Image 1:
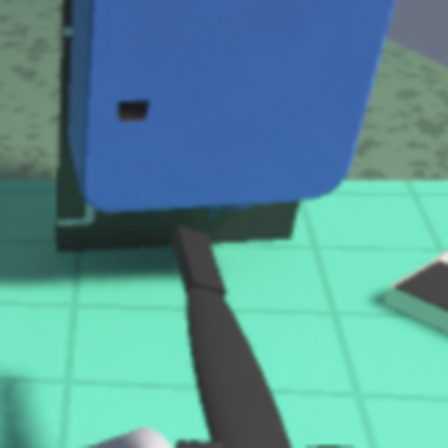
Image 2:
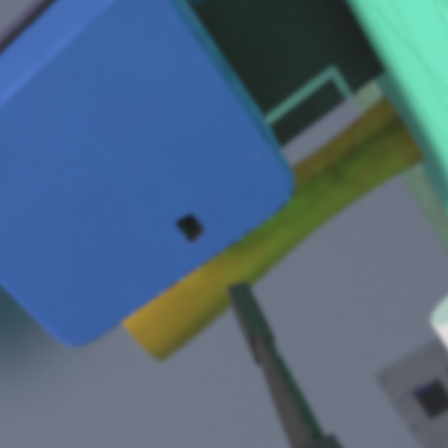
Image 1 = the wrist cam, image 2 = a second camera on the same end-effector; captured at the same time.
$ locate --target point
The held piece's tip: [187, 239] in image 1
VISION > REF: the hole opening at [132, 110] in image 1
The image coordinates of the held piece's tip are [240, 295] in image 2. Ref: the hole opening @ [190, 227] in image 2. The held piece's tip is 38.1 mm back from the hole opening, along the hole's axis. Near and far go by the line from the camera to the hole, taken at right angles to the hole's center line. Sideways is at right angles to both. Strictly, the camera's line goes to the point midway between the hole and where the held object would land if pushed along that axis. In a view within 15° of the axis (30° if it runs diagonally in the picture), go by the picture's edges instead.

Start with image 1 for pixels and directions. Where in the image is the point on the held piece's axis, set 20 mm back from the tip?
[210, 313]
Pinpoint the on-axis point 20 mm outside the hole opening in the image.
[149, 156]
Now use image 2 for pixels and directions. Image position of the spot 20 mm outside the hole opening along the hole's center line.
[205, 277]
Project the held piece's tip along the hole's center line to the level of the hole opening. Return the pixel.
[206, 194]
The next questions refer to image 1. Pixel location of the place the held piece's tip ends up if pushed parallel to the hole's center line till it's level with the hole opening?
[150, 141]
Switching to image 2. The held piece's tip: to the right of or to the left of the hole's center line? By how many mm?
4.7 mm right
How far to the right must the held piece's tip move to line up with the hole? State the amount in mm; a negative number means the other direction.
-4.7
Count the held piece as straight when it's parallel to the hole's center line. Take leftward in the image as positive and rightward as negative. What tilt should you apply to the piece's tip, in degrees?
-3°
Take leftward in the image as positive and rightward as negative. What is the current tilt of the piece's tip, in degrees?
3°
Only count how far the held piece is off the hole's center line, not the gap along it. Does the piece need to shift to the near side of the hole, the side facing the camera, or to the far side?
far
